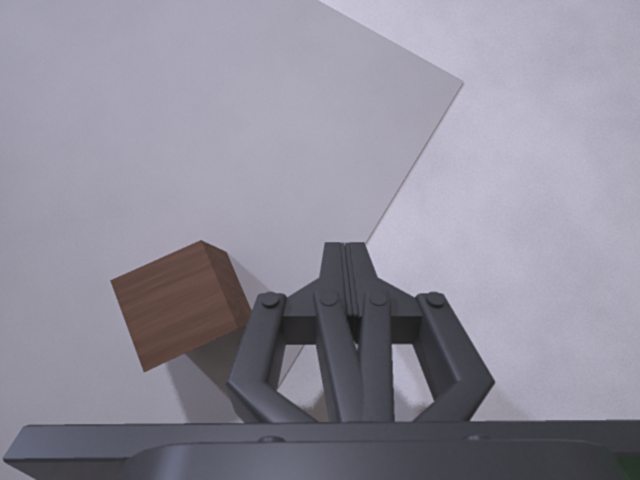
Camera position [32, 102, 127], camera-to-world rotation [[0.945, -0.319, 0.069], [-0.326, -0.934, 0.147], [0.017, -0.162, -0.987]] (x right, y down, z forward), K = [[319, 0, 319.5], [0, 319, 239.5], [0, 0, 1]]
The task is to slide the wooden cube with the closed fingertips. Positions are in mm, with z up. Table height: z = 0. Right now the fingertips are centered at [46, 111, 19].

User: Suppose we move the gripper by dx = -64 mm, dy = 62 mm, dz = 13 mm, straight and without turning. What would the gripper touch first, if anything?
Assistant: The wooden cube

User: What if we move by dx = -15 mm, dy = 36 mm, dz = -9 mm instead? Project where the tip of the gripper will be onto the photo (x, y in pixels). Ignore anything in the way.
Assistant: [272, 182]

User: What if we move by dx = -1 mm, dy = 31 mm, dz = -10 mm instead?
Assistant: [312, 186]

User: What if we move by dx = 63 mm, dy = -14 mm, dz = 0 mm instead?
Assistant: [525, 237]

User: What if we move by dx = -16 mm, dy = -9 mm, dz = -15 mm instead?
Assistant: [309, 296]

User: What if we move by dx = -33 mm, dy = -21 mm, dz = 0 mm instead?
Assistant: [271, 350]

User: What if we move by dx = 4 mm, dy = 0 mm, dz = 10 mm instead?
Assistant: [359, 248]

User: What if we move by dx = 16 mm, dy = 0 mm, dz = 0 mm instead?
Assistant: [387, 241]

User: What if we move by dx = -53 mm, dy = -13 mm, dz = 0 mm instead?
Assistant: [203, 347]
